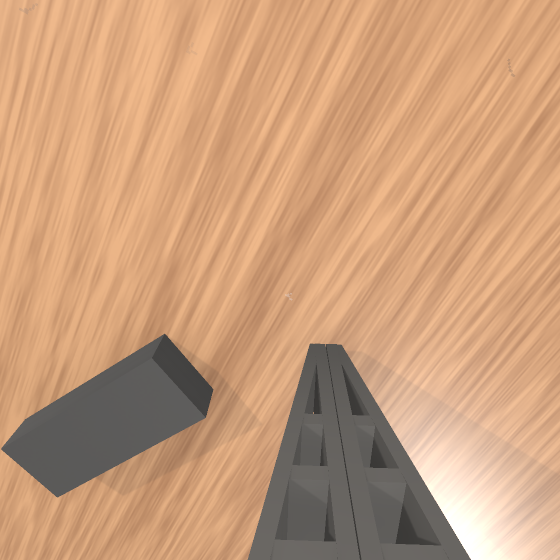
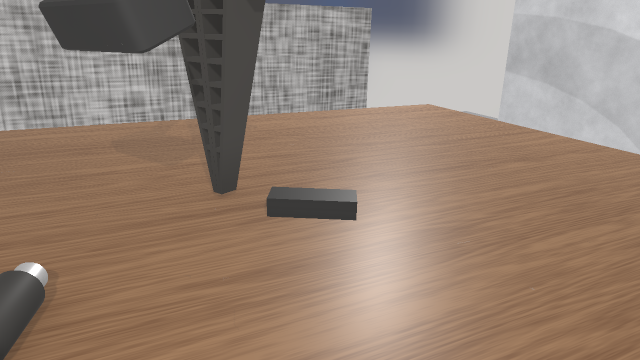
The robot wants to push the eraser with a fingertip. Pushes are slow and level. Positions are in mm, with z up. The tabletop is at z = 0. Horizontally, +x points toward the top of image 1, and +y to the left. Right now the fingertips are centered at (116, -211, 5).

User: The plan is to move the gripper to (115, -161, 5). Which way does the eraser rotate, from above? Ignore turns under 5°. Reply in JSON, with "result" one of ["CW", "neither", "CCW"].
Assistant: {"result": "CCW"}

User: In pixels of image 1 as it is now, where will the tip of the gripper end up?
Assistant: (131, 365)

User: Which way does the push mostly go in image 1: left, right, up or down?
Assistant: left

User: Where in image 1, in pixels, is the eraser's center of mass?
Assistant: (109, 418)

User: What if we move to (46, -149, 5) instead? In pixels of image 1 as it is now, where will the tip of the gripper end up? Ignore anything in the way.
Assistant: (123, 546)
